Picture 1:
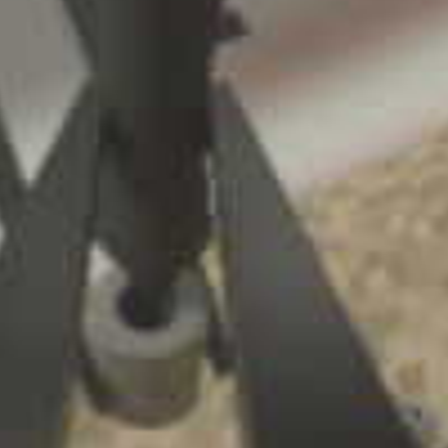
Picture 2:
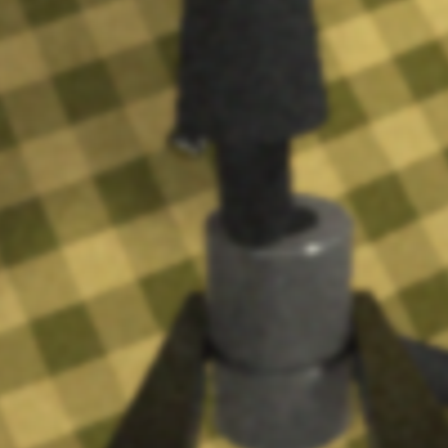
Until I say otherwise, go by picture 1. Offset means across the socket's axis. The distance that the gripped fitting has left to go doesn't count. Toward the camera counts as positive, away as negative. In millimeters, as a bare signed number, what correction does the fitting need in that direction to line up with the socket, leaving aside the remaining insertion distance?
5.2
